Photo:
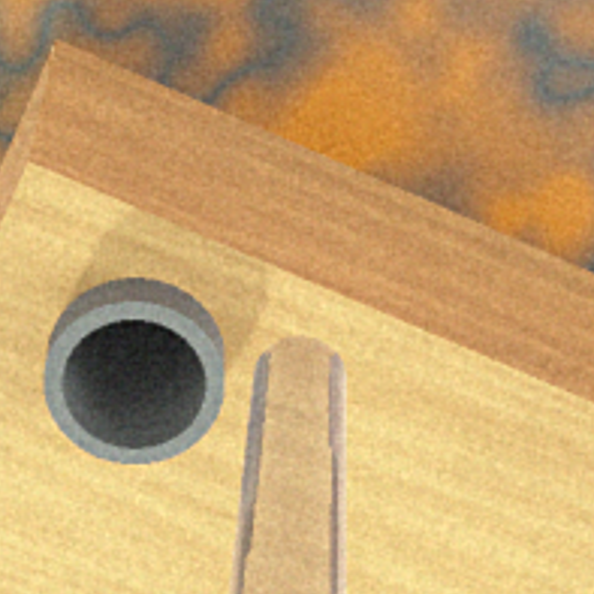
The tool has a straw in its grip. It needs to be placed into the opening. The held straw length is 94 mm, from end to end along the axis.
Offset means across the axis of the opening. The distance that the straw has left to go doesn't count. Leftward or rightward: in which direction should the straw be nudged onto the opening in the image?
Leftward
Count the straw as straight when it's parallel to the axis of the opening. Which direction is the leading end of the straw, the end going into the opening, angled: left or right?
right
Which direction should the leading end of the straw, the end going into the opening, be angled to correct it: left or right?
left
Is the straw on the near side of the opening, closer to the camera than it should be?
Yes
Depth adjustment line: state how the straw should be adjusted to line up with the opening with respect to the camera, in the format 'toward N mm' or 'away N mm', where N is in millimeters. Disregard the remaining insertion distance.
away 8.2 mm
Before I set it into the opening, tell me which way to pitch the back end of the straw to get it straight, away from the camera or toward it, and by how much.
Away from the camera by 5°
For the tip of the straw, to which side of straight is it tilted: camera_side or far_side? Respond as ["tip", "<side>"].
["tip", "far_side"]
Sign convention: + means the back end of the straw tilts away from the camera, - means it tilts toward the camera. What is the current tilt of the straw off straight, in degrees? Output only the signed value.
-5
